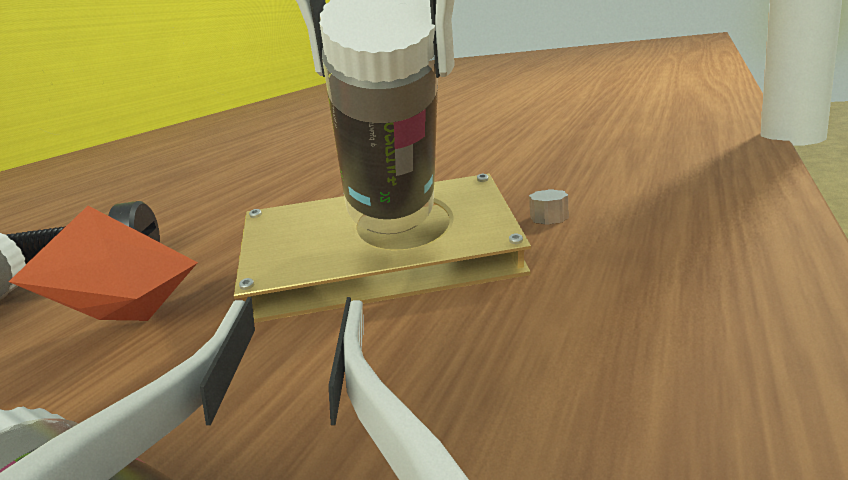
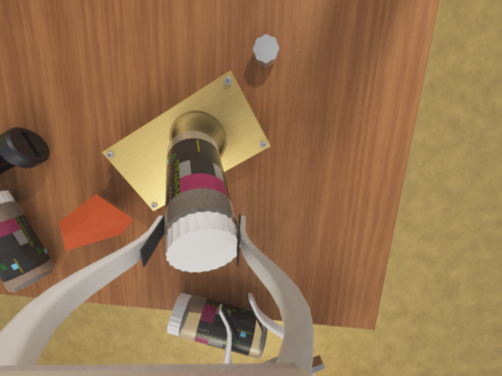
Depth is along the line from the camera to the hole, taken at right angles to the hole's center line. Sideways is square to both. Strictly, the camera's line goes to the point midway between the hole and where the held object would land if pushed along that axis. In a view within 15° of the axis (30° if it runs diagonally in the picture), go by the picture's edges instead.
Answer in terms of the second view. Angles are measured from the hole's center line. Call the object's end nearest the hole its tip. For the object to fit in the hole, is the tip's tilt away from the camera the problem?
No
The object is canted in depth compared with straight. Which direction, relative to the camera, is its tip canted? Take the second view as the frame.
Toward the camera
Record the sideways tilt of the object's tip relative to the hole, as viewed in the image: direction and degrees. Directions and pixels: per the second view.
Left, 18.6°
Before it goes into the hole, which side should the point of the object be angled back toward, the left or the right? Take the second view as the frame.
It should be angled back toward the right.
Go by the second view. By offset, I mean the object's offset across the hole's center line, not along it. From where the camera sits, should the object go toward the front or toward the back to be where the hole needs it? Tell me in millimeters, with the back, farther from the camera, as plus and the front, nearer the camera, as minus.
-7 mm
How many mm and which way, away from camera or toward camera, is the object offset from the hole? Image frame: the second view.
7 mm away from the camera.
